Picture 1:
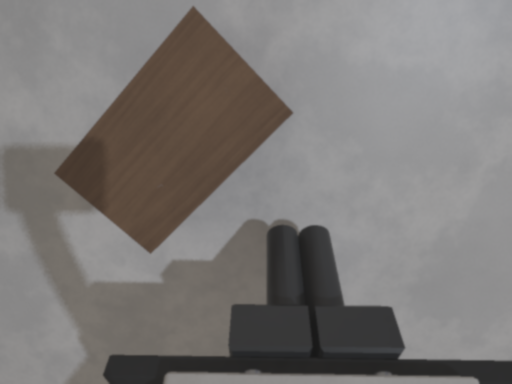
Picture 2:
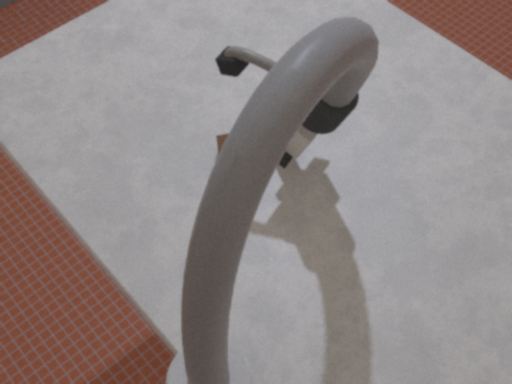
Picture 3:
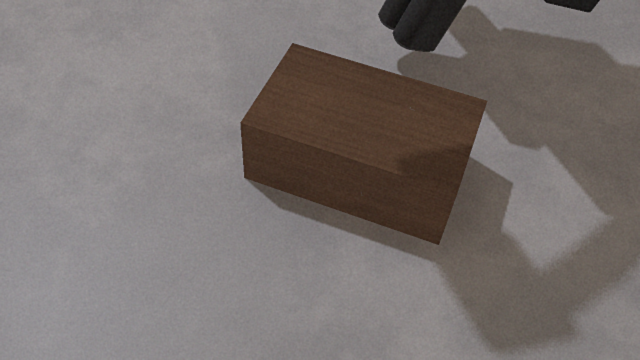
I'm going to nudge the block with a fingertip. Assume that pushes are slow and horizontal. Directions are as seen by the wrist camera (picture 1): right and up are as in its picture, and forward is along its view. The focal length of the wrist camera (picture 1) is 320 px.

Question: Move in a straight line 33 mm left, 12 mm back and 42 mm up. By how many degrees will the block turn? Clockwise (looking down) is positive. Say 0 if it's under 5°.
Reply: -20
